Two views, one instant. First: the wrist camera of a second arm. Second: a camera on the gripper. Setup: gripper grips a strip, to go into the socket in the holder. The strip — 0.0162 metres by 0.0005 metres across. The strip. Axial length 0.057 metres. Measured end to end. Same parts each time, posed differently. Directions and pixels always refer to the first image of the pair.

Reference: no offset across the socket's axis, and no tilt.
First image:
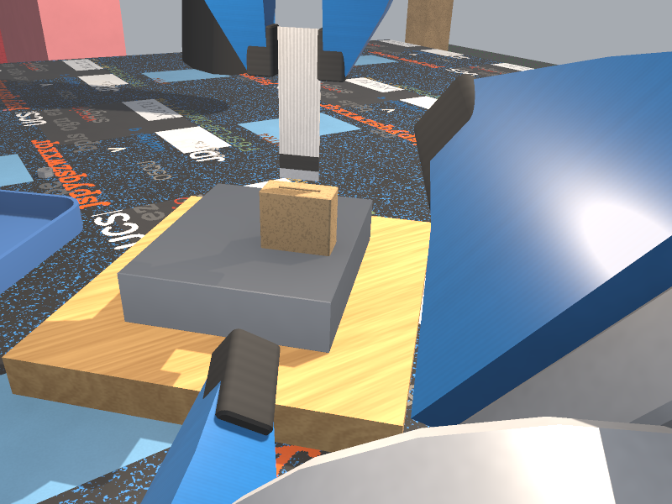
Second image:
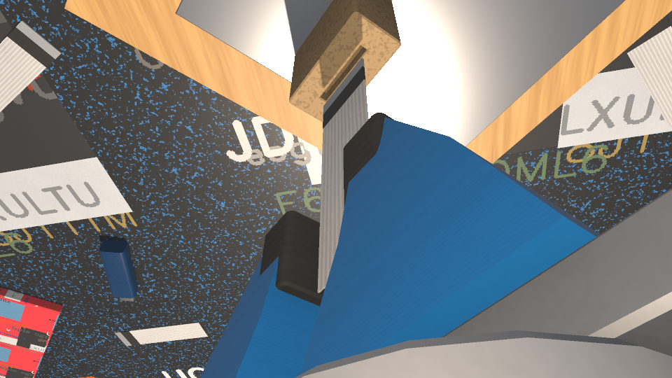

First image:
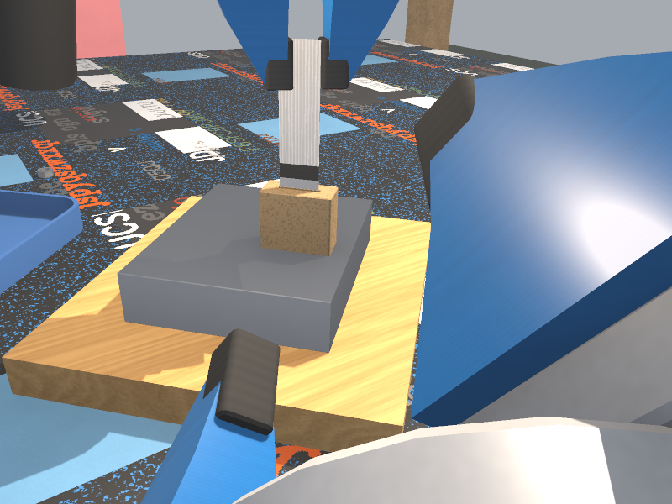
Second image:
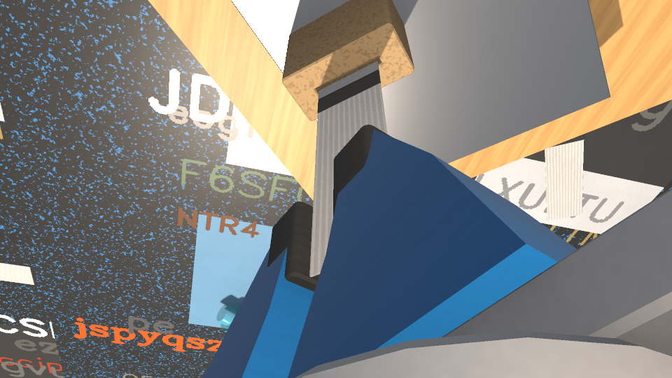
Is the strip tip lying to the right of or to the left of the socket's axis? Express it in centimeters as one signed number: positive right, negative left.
0.00
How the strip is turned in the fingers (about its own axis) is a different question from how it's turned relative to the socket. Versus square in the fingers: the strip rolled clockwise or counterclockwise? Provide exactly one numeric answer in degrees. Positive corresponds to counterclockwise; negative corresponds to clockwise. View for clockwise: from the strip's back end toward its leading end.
-25.3
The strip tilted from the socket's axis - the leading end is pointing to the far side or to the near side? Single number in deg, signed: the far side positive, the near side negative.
0.0
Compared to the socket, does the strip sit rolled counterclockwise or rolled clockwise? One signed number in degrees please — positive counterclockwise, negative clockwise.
0.0
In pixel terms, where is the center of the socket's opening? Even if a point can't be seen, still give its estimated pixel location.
[299, 188]
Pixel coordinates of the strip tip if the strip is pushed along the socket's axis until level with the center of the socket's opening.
[299, 188]

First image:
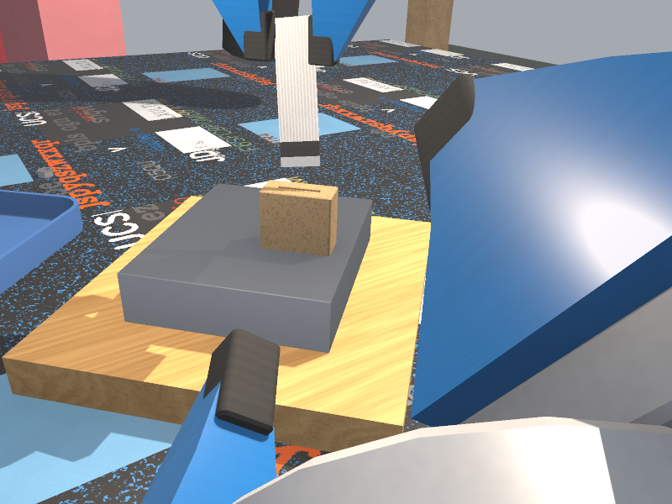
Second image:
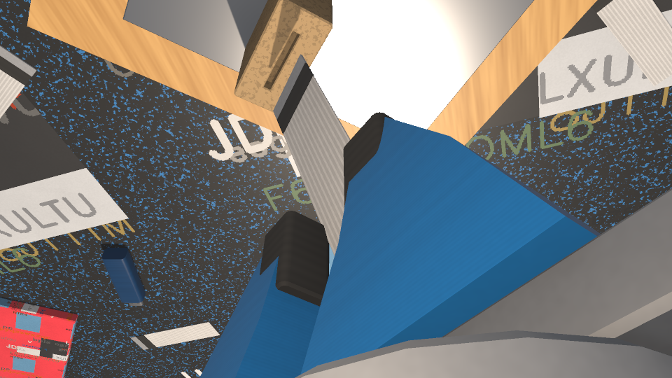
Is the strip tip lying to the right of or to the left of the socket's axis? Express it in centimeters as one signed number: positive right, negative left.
+0.06
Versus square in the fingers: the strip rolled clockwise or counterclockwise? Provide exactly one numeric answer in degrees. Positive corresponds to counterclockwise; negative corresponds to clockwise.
+5.3
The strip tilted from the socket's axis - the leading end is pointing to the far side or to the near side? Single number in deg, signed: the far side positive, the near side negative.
-17.4
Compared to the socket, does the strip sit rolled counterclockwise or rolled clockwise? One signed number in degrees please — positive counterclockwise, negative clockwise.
+0.8
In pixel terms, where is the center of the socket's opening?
[299, 188]
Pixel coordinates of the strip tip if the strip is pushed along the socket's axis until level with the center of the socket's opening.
[300, 187]

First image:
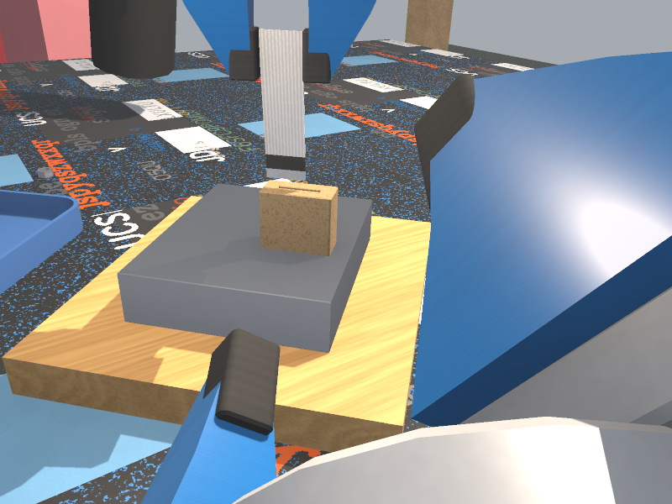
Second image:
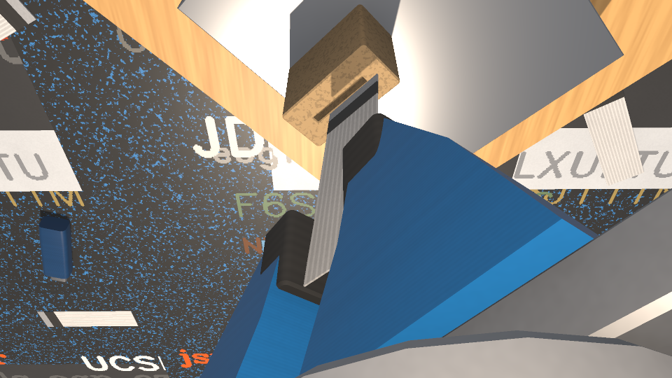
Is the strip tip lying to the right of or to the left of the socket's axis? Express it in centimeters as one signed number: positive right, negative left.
-0.52
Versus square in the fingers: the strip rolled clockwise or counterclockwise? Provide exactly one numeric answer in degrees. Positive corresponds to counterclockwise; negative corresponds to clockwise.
-9.7
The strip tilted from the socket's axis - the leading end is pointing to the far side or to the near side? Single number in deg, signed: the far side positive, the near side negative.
+5.5
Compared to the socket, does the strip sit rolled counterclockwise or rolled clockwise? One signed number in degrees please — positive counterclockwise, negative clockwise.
+1.2
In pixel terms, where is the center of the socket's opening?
[299, 188]
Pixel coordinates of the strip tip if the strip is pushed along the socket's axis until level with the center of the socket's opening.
[286, 188]

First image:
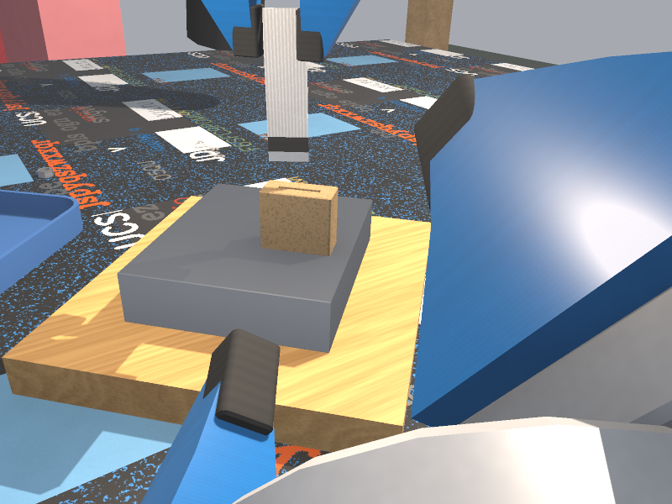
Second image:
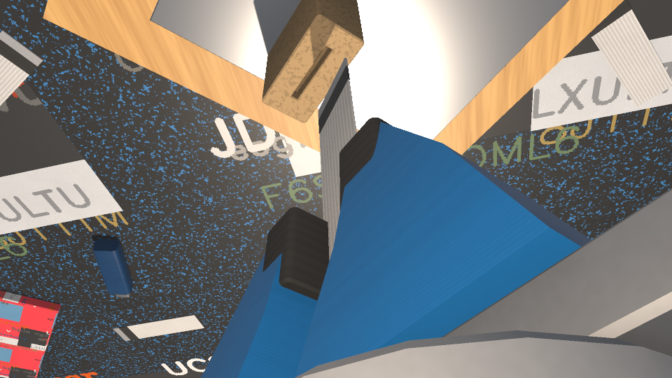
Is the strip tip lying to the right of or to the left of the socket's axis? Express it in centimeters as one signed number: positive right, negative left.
-0.41
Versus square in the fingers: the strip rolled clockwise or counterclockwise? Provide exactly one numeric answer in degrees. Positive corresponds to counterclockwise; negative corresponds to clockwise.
+10.6
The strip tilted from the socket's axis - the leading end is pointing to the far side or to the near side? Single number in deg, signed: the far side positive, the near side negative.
-0.3
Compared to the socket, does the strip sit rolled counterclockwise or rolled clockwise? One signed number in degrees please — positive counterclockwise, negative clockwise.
+9.0
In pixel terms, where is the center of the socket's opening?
[299, 188]
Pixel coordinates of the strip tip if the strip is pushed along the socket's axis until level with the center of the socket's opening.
[289, 185]

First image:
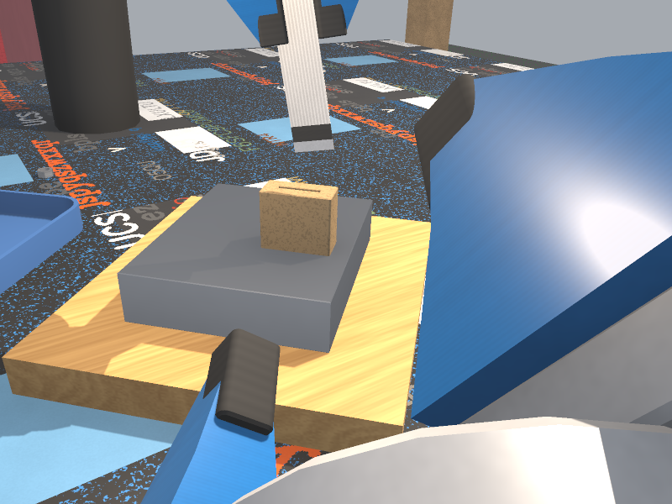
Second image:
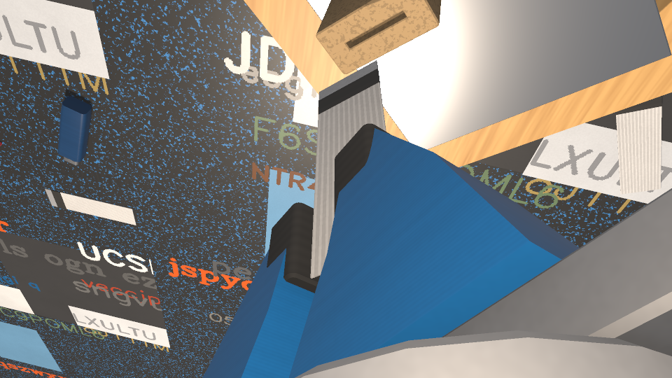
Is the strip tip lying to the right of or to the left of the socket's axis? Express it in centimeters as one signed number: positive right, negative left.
+0.60
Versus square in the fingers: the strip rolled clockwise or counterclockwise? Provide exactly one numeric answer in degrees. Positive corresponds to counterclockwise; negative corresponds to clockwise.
-23.0
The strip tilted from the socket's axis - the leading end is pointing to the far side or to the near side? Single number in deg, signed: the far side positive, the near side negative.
-5.9
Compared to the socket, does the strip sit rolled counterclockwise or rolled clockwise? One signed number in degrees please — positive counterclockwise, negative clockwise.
-3.3
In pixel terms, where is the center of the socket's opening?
[299, 188]
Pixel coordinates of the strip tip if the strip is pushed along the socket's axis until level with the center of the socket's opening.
[313, 189]
